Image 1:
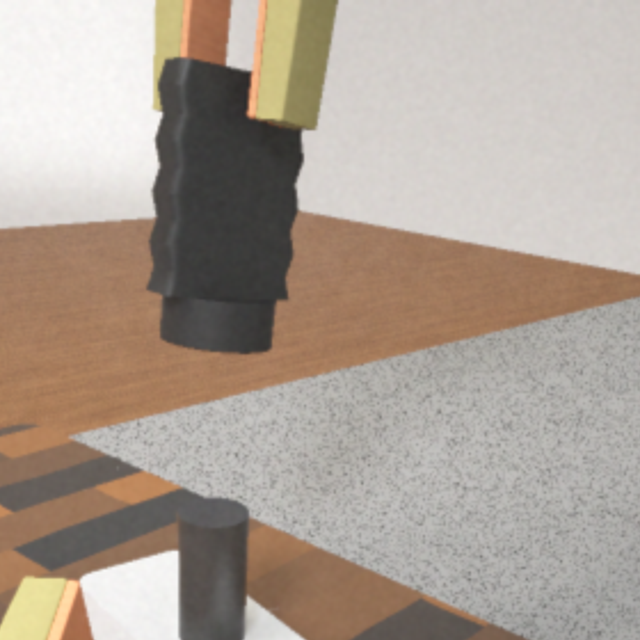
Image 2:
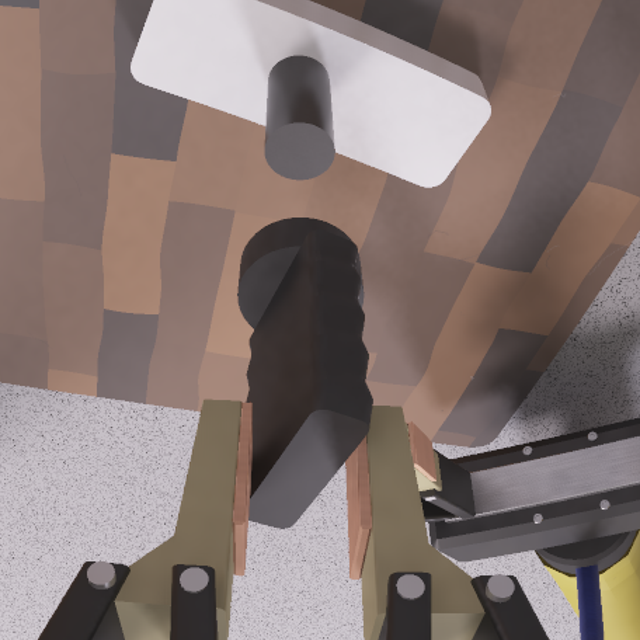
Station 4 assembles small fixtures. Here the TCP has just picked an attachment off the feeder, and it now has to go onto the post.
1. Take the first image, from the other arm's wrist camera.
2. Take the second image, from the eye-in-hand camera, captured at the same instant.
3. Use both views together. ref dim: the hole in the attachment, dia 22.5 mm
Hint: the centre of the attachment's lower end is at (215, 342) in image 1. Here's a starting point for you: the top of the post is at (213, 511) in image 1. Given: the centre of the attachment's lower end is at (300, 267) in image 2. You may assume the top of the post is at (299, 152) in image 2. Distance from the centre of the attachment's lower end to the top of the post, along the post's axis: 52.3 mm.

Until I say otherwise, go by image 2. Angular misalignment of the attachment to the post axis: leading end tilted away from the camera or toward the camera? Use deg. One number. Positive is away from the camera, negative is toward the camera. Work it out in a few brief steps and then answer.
If it were straight, the attachment would be seen about 43° from end-on
It's seen about 36° from end-on
Its back end leans 43 - 36 = 7° toward the camera, so its leading end points away from the camera
So: 7

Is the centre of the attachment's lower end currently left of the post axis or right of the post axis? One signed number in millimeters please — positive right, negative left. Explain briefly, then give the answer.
Leading end at (300, 267), post at (299, 152)
Gap along the axis ≈ 52.3 mm
Pushed straight on, it lands at (299, 152)
Its miss has a component of 0.0 px left
Scale that way ≈ 3.23 px/mm
Offset = 0.0 / 3.23 = 0.0 mm
So: 0.0

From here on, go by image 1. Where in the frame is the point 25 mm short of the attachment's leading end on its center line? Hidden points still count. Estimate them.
(223, 249)

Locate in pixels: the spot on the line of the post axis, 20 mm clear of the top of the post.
(214, 450)

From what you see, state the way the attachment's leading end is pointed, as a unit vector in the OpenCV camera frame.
[-0.12, 0.93, 0.36]

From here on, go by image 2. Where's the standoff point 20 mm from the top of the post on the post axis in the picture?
(300, 191)

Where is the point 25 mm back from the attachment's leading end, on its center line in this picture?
(300, 330)

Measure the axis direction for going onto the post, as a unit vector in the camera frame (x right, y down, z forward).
[0.05, -0.77, 0.63]

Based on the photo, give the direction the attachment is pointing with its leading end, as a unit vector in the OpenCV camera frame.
[0.06, -0.69, 0.72]

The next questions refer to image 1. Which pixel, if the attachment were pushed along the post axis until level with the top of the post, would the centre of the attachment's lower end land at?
(213, 511)
